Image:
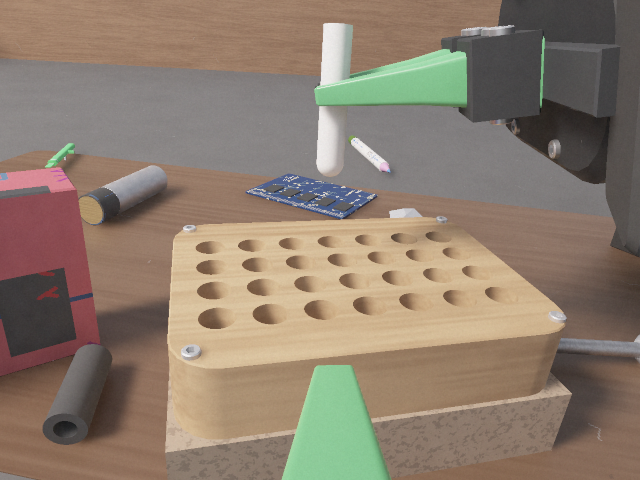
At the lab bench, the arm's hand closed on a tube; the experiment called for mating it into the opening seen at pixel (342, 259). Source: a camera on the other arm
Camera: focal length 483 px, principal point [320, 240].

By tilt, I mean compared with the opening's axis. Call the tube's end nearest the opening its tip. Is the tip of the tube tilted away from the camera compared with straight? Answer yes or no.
no

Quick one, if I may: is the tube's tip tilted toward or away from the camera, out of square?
Toward

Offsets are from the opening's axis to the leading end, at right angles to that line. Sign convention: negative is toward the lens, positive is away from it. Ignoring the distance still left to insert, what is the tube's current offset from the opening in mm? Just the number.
2.4

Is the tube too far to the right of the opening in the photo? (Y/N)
N

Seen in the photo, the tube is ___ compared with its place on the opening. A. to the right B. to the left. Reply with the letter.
B

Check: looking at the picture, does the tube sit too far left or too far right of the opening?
Too far left
